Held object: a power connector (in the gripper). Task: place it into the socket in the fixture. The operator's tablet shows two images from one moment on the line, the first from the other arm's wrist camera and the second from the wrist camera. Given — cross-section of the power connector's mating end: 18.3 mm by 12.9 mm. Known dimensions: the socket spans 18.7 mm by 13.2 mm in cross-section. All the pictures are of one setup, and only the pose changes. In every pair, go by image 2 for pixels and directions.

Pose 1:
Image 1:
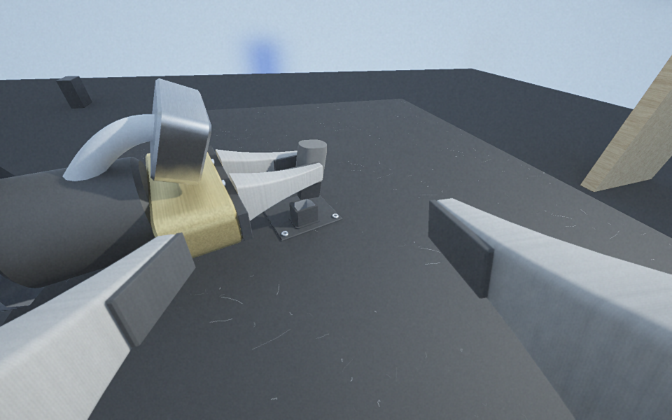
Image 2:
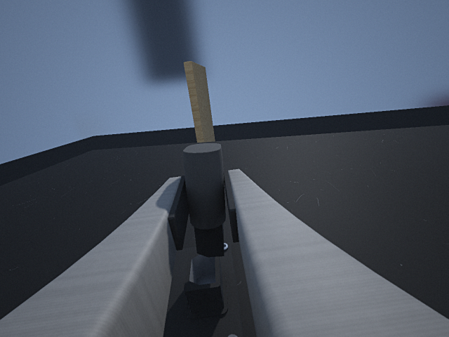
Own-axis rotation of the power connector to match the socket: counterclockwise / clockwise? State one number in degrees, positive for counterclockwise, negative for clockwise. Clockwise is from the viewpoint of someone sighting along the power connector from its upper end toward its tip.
+3

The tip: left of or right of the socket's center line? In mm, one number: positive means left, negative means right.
-7

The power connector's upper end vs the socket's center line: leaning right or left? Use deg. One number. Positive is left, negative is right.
-5
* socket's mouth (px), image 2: (202, 267)

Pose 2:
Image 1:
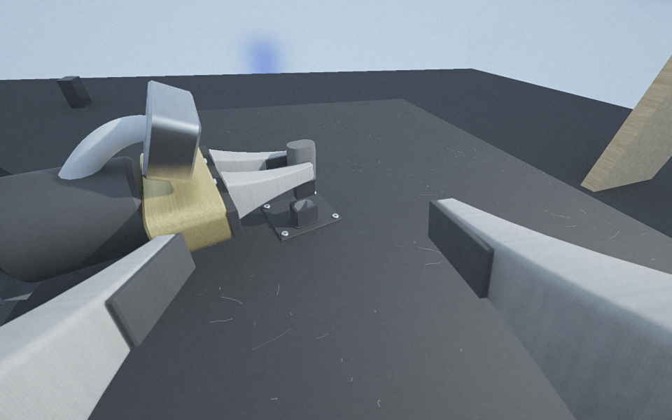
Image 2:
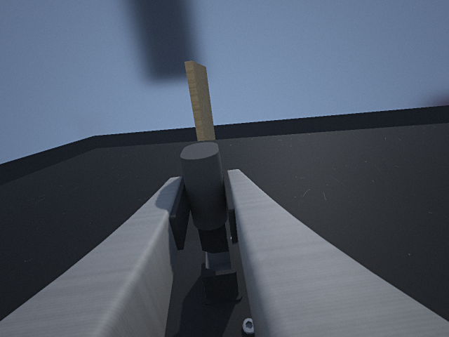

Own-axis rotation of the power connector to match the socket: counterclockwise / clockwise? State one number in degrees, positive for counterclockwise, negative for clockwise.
0

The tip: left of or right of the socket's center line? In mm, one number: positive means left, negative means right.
0

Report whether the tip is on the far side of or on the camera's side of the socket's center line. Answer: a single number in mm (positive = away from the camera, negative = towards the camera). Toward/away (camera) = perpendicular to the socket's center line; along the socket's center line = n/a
0

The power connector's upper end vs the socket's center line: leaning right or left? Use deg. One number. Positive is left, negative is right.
0
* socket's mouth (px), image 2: (217, 255)
